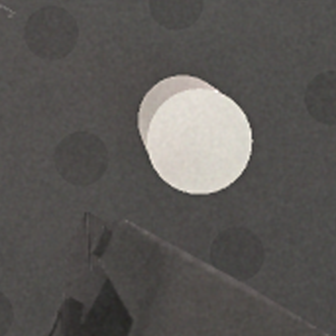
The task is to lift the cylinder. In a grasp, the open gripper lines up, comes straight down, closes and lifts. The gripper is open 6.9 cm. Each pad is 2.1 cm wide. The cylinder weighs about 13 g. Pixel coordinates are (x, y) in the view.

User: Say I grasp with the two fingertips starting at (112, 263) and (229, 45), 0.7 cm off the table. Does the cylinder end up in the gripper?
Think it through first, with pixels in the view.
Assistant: Way in: clear.
The fingers overlap it by 2.1 cm from their tips.
Width at the pads: 2.5 cm
Once gripped, the pads press on it head-on.
Weight: about 13 g
Center of mass: (190, 129), 0.0 cm horizontally from the middle of where it's gripped
The pads can hold that.
Answer: Yes.
